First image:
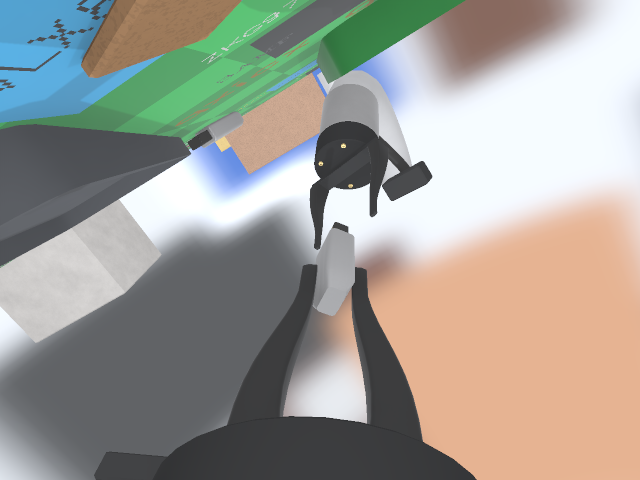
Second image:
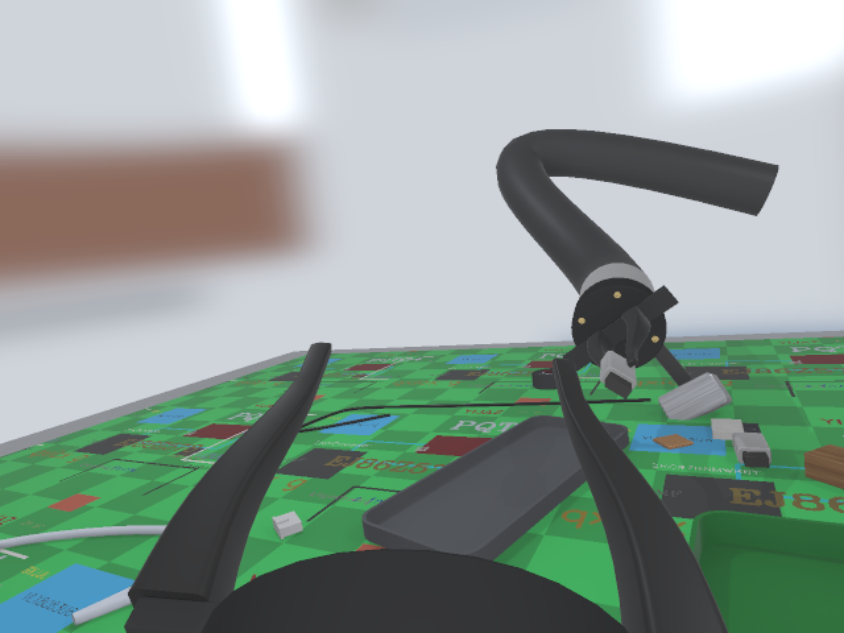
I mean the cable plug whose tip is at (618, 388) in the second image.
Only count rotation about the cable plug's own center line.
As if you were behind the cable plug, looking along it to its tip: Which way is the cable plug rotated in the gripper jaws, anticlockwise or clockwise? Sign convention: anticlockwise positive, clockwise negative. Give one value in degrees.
-20
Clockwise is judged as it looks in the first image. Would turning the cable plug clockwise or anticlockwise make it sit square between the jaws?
Anticlockwise
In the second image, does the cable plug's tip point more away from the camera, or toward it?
Toward
